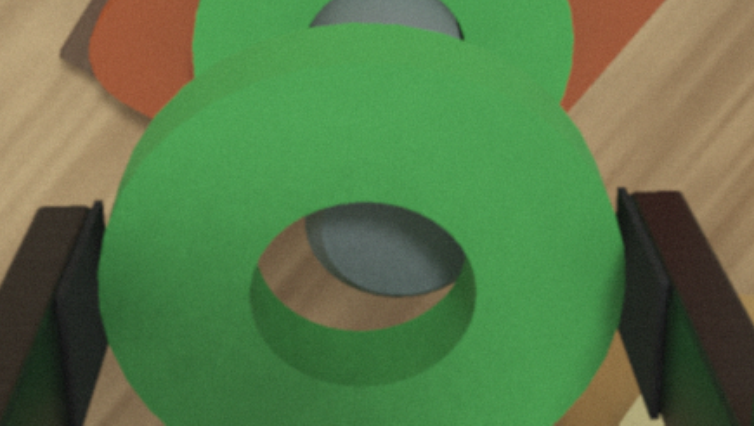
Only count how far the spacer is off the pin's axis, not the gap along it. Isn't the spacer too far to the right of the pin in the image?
No
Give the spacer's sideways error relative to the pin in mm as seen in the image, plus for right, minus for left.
-4.8 mm
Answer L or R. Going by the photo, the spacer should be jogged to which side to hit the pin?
R
